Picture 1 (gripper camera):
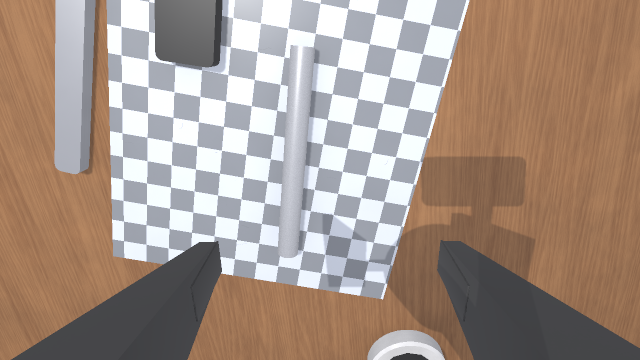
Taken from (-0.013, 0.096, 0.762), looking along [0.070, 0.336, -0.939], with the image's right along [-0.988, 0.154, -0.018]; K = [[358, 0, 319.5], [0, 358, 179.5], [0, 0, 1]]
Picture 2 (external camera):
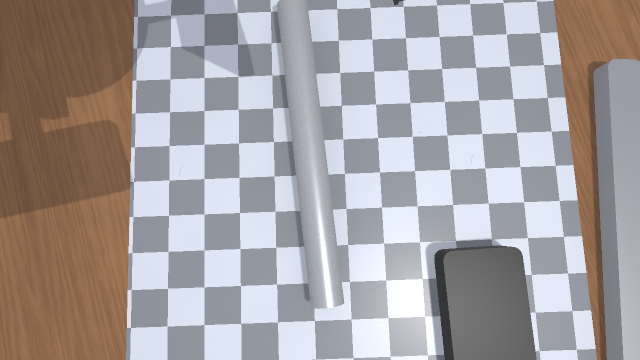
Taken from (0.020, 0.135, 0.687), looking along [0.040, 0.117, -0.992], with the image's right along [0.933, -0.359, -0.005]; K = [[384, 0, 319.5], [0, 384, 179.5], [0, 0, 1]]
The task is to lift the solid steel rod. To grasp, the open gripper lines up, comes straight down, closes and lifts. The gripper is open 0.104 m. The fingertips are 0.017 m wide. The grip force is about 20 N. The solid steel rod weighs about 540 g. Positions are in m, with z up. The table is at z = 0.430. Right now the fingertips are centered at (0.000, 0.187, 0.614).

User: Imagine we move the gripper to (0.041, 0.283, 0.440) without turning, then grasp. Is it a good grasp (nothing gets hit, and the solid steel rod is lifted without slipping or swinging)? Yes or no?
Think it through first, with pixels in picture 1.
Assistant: Open fingertips: (251, 249) and (352, 249)
Their height above the table: 0.010 m
Way in: clear.
The fingers overlap it by 0.011 m from their tips.
Width at the pads: 0.020 m
Once gripped, the pads press on it head-on.
Weight: about 540 g
Center of mass: (294, 160), 0.096 m horizontally from the middle of where it's gripped
That's more twist than the pads can resist.
Answer: No
